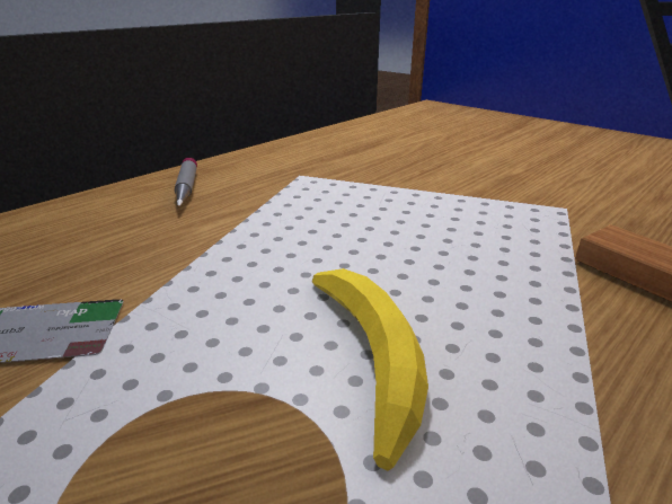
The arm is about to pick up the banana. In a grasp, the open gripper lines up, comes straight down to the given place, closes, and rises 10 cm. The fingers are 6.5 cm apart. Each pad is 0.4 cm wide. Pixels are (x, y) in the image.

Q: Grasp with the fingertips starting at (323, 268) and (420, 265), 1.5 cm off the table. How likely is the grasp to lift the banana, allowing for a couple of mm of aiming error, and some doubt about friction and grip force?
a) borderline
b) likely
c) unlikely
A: c
